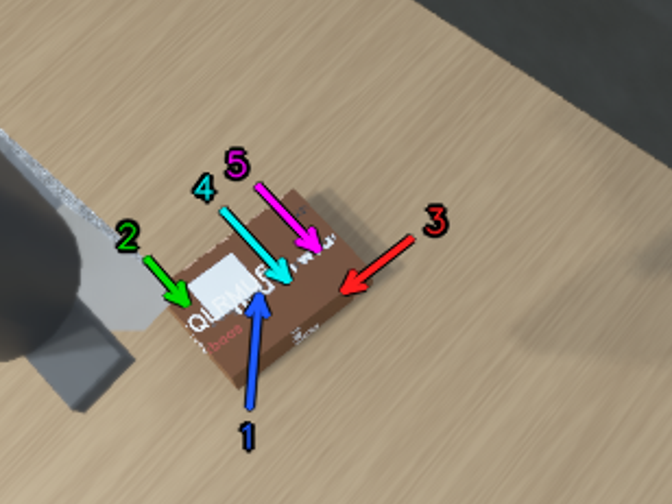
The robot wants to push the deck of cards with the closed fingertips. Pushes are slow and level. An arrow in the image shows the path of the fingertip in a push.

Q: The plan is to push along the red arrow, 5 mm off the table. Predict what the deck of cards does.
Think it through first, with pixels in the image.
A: The push goes from (410, 239) to (344, 290).
In the image, it goes mostly left.
The center of mass is at (266, 287).
The push's line passes below the center of mass.
Pushing left, below the center of mass, turns it clockwise.
Answer: It slides, and turns clockwise by about 15° (seen from above).
